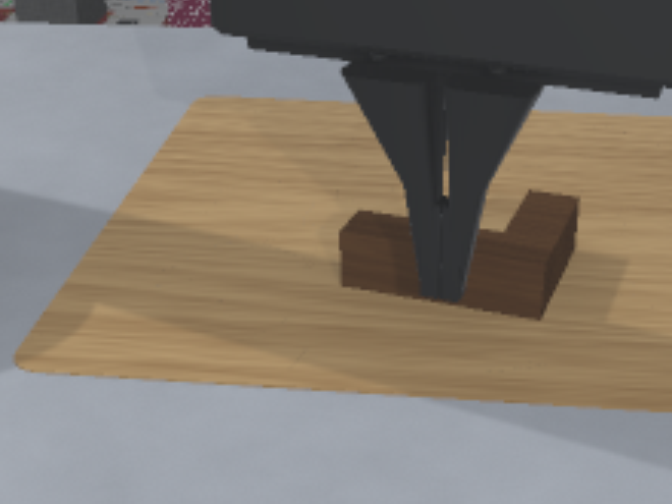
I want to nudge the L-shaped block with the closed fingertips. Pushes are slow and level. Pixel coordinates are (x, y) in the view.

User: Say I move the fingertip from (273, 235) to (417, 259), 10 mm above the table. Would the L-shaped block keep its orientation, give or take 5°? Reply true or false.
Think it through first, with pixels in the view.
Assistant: In the view, it goes mostly right.
The center of mass is at (479, 255).
The push's line passes below the center of mass.
Pushing right, below the center of mass, turns it counterclockwise.
Answer: false
